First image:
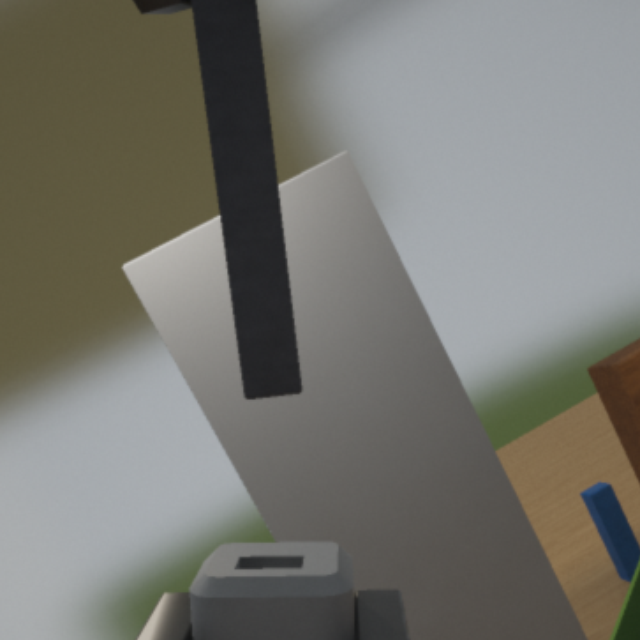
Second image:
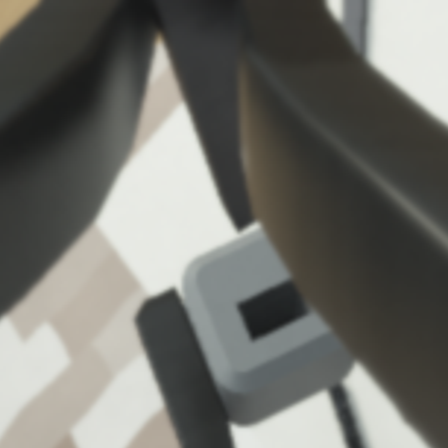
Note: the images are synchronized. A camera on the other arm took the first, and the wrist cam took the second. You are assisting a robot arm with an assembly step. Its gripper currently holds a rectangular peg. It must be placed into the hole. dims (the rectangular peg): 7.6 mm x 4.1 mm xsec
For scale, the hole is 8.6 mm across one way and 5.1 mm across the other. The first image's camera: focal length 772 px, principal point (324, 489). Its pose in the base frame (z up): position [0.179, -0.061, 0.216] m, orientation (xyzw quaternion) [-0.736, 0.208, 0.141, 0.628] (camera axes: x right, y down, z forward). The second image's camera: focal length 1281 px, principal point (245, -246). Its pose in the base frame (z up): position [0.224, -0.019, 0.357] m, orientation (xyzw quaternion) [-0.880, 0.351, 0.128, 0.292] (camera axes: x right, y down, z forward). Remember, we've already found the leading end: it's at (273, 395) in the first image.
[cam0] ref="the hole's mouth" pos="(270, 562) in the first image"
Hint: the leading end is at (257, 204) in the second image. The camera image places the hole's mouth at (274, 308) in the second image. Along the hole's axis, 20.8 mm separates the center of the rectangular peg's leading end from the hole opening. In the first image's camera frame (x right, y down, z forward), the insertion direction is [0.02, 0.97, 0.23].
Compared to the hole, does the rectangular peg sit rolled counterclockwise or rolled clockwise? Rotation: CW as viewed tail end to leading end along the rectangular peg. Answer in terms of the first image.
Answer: Counterclockwise
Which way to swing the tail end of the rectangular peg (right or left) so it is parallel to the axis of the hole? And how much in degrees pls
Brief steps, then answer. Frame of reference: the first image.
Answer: Leading end at (273, 395)
30 mm back along its center line: (243, 152)
If it were straight, that would be at (264, 150)
The difference has a component of 21.3 px left
At about 8.14 px/mm, that's 21.3 / 8.14 = 2.6 mm
Its tail end leans asin(2.6 / 30) = 5° that way, so its leading end points right
Answer: 5° right
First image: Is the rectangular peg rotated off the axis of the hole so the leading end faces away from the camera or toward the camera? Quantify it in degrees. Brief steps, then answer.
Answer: If it were straight, the rectangular peg would be seen about 84° from end-on
It's seen about 85° from end-on
Its tail end leans 85 - 84 = 1° away from the camera, so its leading end points toward the camera
Answer: 1° toward
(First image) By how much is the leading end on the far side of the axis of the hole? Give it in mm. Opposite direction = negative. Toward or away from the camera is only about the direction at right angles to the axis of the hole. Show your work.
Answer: The first image: leading end at (273, 395), hole at (270, 562)
The second image: leading end at (257, 204), hole at (274, 308)
Let g be the gap along the axis, d the offset away from the first image's camera, and s the offset to the right in the first image
s ≈ 1.4 mm
In the first image it looks 21.7 mm out along the axis: 0.95 g + 0.31 d = 21.7
In the second image it looks 11.4 mm out along the axis: 0.26 g + 0.83 d + 0.5 s = 11.4
Solving: g = 20.8 mm, d = 6.4 mm
Answer: 6.4
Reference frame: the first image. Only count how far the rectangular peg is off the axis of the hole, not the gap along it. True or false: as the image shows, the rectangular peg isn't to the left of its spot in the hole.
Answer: True
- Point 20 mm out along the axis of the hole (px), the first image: (263, 408)
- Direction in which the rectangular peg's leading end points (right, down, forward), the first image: [0.11, 0.97, 0.21]
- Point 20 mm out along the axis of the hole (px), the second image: (274, 259)
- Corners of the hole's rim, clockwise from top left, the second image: (235, 304), (295, 275), (313, 313), (251, 342)
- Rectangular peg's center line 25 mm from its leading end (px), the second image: (234, 126)
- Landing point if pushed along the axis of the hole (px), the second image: (258, 259)
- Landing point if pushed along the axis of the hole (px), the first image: (279, 547)
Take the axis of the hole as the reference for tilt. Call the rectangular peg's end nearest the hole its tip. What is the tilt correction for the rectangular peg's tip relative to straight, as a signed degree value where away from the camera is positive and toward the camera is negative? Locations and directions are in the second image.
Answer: -2°
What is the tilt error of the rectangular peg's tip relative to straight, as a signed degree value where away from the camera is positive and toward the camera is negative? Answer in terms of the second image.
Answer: +2°
